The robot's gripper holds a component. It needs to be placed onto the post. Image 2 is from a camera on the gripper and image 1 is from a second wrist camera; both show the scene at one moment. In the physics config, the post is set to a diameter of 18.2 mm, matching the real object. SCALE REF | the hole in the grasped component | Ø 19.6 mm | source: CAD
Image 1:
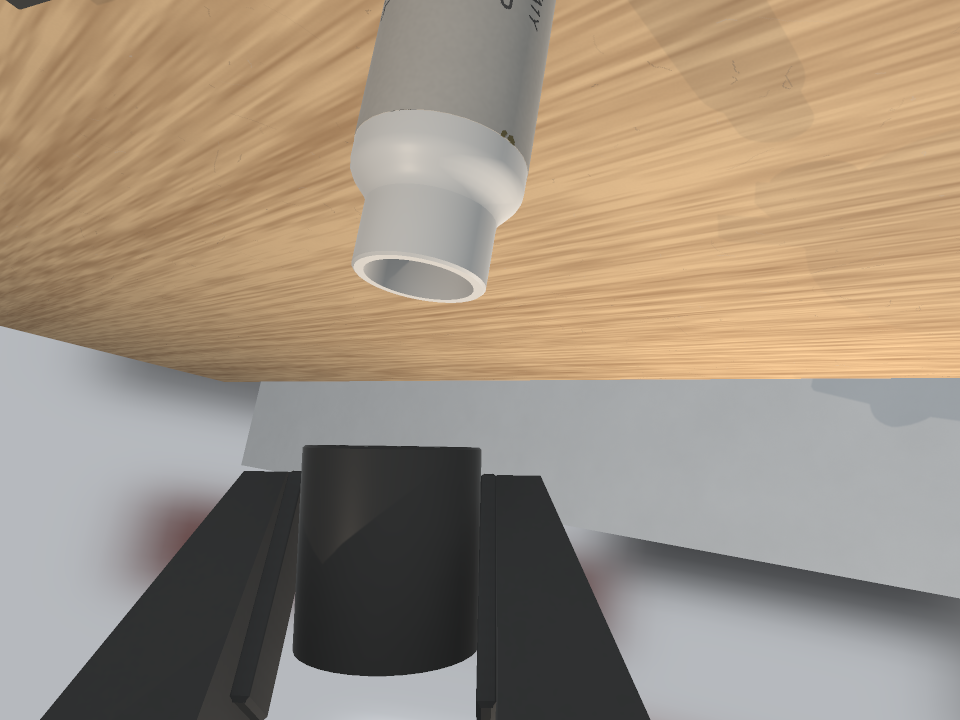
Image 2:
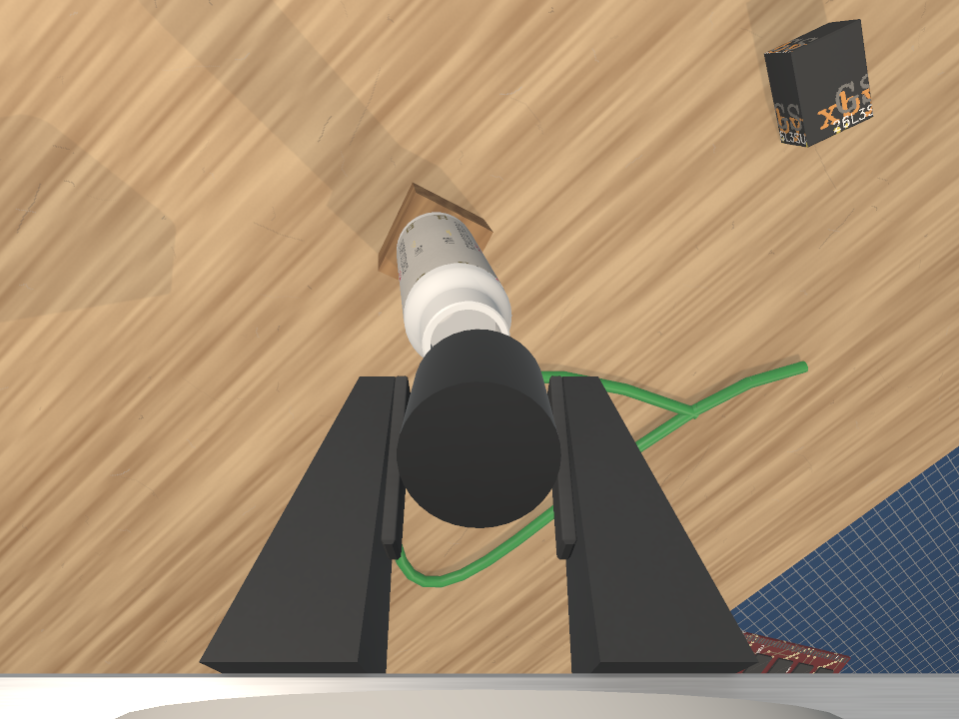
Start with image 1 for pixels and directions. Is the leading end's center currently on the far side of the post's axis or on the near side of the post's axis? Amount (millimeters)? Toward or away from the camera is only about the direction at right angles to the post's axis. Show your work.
Image 1: leading end at [393, 446], post at [418, 280]
Image 2: leading end at [478, 391], post at [466, 344]
Let g be the gap along the axis, d the offset away from image 1's camera, and s the offset to the right in image 1
s ≈ 0.8 mm
In image 1 it looks 21.1 mm out along the axis: 0.95 g + 0.31 d = 21.1
In image 2 it looks 8.3 mm out along the axis: 0.4 g - 0.82 d - 0.4 s = 8.3
Solving: g = 22.1 mm, d = 0.3 mm
So: far side, 0.3 mm

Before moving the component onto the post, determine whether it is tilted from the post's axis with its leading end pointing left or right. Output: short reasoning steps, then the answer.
Leading end at [393, 446]
20 mm back along its center line: [388, 609]
If it were straight, that would be at [362, 610]
The difference has a component of 25.5 px right
At about 8.22 px/mm, that's 25.5 / 8.22 = 3.1 mm
Its back end leans asin(3.1 / 20) = 9° that way, so its leading end points left
So: left

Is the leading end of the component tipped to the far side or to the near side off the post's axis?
near side
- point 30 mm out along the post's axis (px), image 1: [375, 508]
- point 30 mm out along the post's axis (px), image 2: [490, 415]
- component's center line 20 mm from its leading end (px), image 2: [478, 444]
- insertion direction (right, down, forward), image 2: [-0.14, -0.41, 0.90]
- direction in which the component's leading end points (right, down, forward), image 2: [0.00, -0.34, 0.94]
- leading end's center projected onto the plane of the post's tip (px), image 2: [463, 342]
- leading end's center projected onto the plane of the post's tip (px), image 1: [424, 283]

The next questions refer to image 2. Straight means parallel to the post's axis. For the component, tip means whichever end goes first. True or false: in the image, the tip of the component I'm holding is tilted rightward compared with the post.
True

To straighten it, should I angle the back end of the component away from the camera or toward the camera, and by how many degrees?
Away from the camera, 7 degrees

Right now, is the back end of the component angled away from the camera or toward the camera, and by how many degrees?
Toward the camera, 7 degrees
